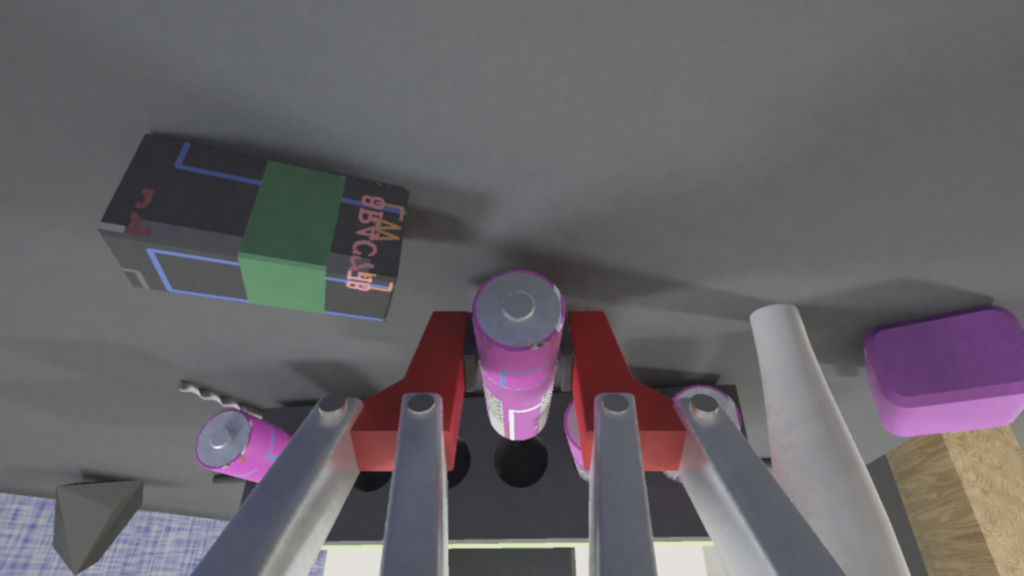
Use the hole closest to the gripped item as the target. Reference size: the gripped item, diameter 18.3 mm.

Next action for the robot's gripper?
Swing the gripped item's rear end 9° left, pivoting on its tip. Shift the gripped item 4.4 mm left and 7.6 mm down in the image. Then guide it straight in.
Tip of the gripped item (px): (518, 410)
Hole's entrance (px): (520, 458)
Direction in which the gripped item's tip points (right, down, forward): [0.00, 0.52, 0.86]
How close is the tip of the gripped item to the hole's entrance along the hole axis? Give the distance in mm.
Hard to tell when looking along the axis: probably 19 to 39 mm. A side view would help.
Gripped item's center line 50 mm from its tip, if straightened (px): (483, 346)
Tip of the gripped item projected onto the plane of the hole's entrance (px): (532, 436)
